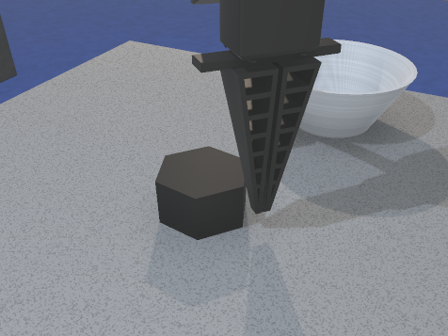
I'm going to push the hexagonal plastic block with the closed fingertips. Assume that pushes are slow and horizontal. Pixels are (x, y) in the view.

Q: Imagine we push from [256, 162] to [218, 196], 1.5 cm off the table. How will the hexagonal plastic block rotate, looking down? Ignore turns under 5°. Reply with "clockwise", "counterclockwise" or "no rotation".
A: clockwise
